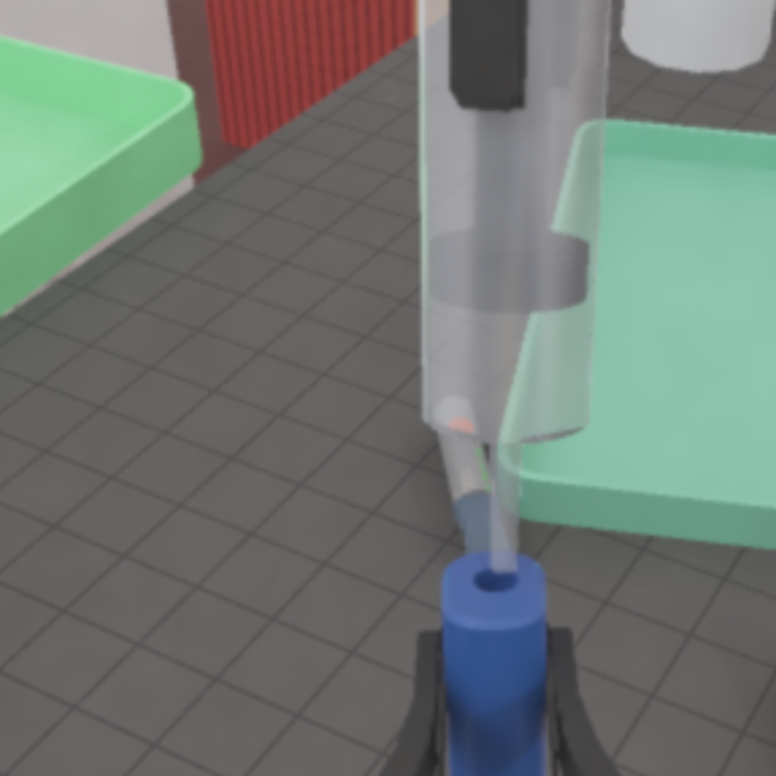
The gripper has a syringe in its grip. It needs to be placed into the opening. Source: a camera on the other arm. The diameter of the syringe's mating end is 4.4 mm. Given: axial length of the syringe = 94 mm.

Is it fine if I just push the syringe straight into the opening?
No. Swing the syringe's back end 2.0° left and 6.5° closer to the camera, pivoting on its leading end. Shift the syringe 1.1 mm left and 2.8 mm closer to the camera. Then slide it straight in.
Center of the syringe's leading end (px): [503, 567]
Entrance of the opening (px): [495, 580]
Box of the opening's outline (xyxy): [472, 568, 518, 592]
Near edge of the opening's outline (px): [495, 592]
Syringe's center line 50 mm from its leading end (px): [511, 186]
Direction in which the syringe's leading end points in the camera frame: [-0.02, 0.88, 0.47]
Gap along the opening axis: 0.4 mm
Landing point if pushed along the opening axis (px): [503, 569]
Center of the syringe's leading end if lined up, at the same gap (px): [495, 577]
